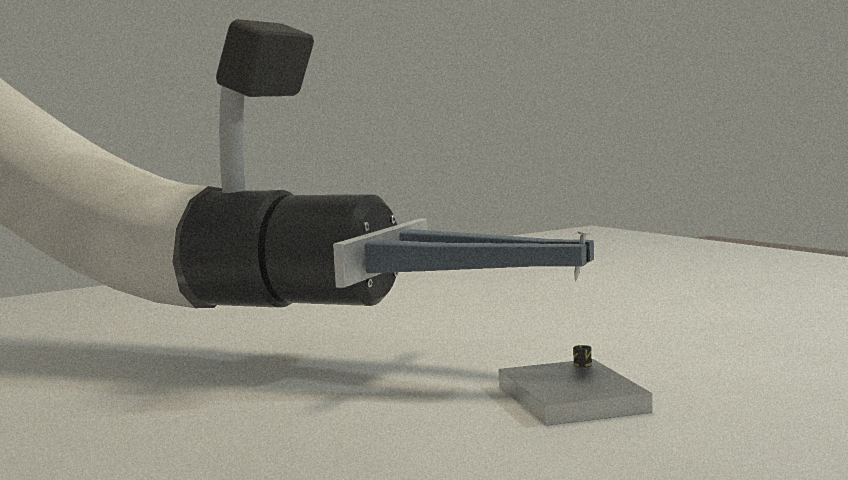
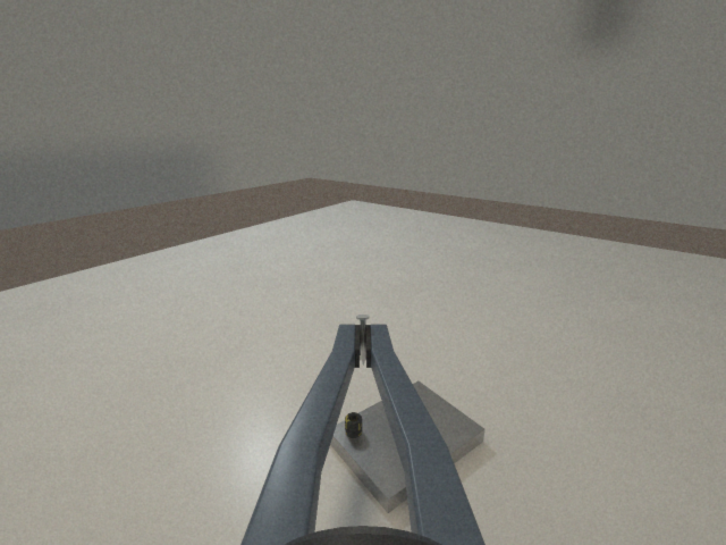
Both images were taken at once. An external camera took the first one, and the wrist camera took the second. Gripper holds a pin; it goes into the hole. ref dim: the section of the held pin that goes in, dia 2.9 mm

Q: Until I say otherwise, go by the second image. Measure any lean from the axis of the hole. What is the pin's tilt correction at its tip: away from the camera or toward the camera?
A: The tip needs 11° away from the camera.
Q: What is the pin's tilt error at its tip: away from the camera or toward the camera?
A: The tip is off by 11° toward the camera.
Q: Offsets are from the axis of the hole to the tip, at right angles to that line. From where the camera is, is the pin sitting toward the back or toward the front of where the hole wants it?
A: front
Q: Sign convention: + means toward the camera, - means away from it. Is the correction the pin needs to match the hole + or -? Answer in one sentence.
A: The correction is -.
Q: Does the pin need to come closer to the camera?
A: No.
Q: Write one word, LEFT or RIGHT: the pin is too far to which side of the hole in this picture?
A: RIGHT
